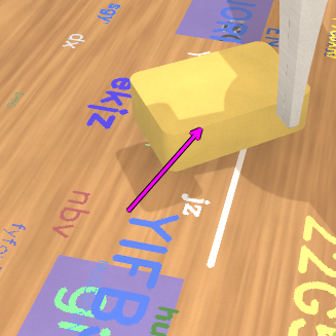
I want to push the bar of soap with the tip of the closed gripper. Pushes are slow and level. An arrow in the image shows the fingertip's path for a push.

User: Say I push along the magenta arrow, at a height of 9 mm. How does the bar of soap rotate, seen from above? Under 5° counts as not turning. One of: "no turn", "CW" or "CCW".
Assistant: no turn
